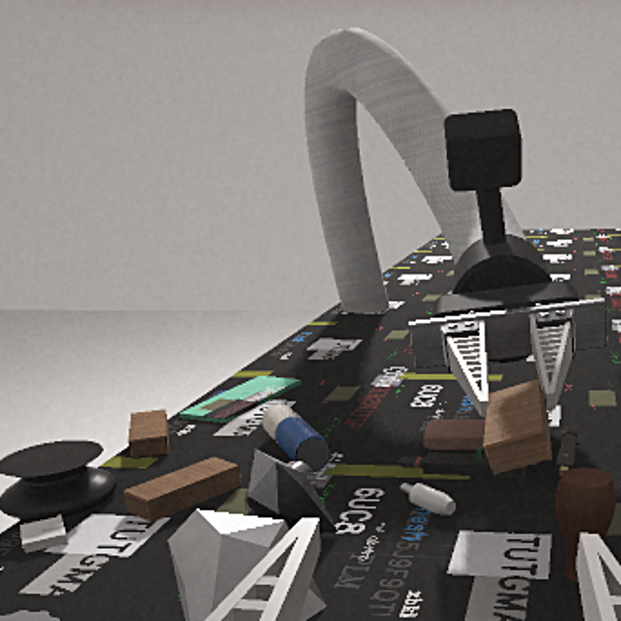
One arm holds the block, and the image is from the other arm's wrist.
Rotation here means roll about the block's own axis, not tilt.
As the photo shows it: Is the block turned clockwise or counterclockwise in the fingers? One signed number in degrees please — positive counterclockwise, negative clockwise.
12
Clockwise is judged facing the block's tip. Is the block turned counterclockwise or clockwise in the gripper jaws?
Counterclockwise
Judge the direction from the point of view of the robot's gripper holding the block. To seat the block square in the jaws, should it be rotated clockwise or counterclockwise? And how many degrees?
12 deg counterclockwise
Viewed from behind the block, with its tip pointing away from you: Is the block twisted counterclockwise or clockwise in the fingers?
Clockwise
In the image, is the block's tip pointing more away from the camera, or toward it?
Toward
